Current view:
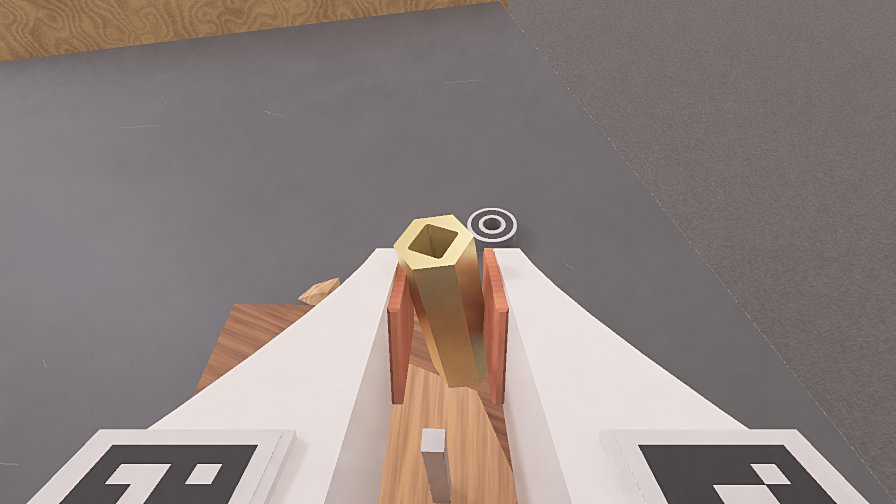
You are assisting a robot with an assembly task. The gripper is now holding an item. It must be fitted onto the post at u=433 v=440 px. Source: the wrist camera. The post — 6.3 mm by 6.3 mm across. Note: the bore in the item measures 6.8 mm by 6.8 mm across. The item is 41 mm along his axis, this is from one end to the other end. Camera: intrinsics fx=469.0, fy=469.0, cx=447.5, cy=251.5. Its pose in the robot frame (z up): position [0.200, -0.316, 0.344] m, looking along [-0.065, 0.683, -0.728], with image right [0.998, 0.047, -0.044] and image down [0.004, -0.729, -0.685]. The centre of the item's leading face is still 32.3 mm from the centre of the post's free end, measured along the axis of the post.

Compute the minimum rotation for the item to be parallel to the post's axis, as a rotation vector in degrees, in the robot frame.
[0, 6, 0]
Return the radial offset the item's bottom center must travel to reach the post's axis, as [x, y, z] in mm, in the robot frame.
[-8.9, -5.3, 0.0]
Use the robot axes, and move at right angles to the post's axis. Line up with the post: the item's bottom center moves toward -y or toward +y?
-y
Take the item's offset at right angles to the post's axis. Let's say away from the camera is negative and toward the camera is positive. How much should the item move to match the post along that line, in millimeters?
+4.0 mm
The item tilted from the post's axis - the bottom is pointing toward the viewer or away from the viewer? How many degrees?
Toward, 1 deg
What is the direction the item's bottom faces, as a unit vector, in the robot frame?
[0.11, 0.00, -0.99]
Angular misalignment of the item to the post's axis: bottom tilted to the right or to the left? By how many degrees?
Right, 6 deg
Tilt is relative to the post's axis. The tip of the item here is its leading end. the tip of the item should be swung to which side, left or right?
left
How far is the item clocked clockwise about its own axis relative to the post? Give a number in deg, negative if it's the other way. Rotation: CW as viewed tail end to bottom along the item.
26
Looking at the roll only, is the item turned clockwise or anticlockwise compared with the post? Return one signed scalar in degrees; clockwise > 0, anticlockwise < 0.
26
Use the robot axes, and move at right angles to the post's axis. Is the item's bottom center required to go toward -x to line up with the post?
Yes
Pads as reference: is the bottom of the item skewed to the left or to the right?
Right
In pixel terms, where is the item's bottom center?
[463, 363]
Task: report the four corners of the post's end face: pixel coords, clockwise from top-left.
[422, 428], [445, 429], [444, 452], [420, 451]
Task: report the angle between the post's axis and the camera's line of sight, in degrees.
22 deg
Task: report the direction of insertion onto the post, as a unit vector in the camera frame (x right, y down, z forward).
[0.04, 0.68, 0.73]
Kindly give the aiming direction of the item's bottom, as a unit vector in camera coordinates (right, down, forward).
[0.15, 0.68, 0.72]
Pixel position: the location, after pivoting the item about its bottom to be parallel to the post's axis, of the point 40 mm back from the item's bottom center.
[458, 243]
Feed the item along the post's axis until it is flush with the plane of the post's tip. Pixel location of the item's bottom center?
[465, 422]
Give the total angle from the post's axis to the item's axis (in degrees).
6 deg
